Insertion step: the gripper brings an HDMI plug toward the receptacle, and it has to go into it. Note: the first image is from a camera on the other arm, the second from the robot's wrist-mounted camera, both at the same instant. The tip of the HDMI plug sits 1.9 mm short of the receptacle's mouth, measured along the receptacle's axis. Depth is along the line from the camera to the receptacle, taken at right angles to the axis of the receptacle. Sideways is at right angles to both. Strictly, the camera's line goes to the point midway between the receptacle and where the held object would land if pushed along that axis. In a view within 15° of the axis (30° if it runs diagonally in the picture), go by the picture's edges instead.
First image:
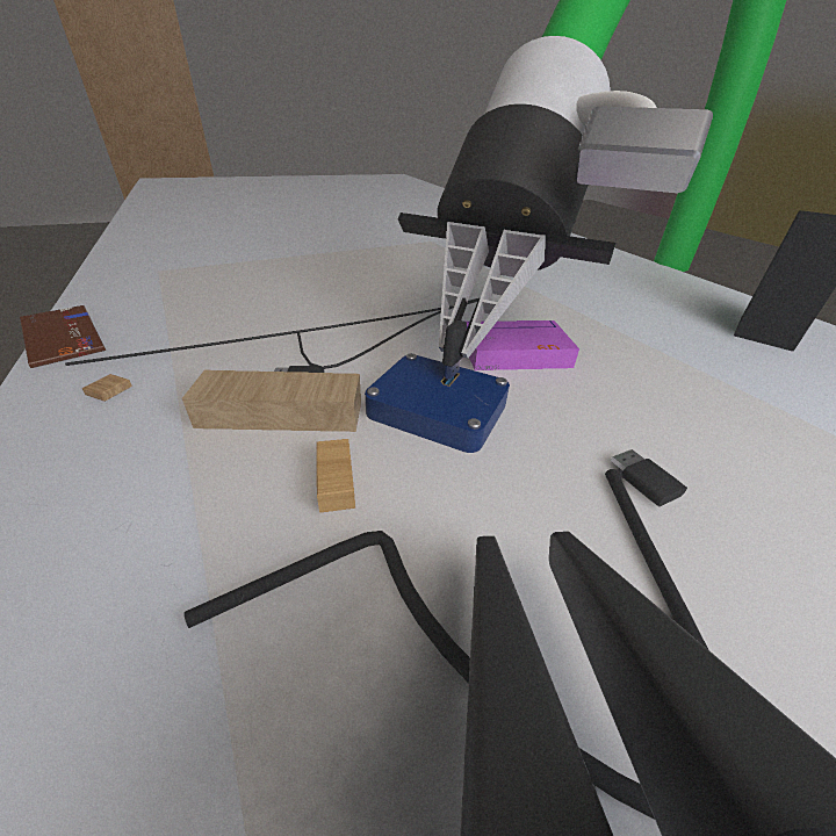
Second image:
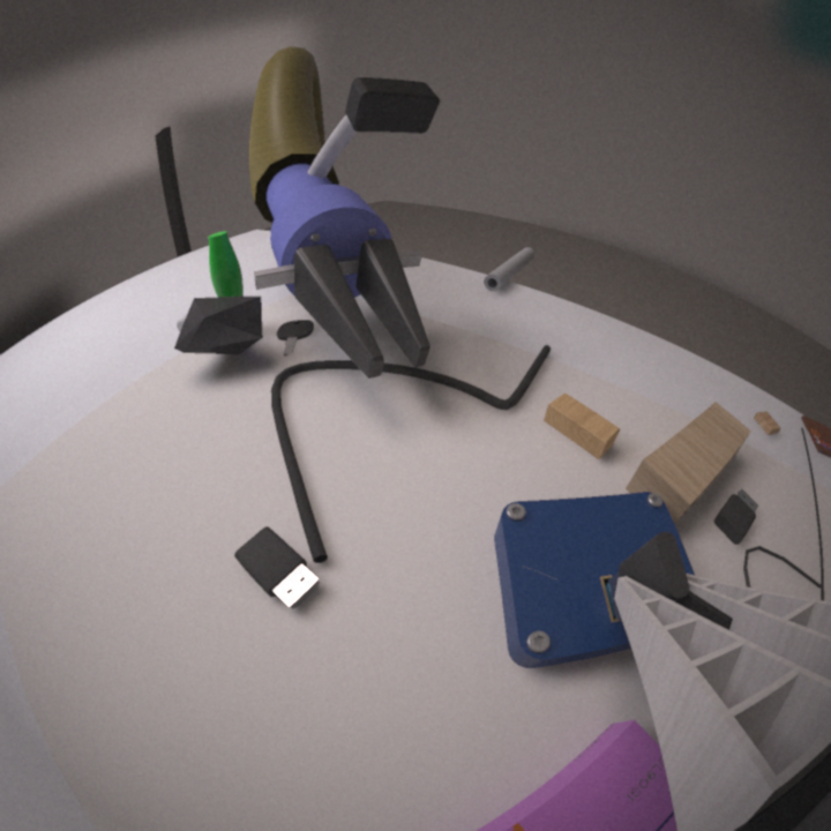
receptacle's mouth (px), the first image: (449, 378)
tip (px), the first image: (450, 374)
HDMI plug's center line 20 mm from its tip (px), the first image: (454, 342)
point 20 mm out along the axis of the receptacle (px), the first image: (452, 348)
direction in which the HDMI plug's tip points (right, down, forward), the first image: [-0.07, 0.86, 0.51]
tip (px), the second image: (618, 598)
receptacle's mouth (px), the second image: (614, 597)
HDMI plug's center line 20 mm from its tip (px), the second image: (651, 578)
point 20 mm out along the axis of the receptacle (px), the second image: (644, 570)
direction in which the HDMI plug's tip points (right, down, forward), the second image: [-0.02, 0.67, 0.74]
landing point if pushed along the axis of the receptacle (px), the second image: (615, 600)
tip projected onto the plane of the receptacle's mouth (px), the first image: (450, 377)
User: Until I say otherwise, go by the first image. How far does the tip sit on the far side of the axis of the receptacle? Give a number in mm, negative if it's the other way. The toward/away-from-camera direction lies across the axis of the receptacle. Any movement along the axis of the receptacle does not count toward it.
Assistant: +1.1
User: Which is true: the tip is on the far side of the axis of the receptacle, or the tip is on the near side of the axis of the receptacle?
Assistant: far side
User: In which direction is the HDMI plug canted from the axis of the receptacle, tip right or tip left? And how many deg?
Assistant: 1° left
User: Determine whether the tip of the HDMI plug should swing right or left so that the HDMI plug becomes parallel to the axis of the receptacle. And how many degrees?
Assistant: 1° right
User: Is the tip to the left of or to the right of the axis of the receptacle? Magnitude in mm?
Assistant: 0.4 mm right
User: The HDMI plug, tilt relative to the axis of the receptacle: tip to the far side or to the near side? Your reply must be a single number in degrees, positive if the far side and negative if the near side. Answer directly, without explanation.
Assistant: -7
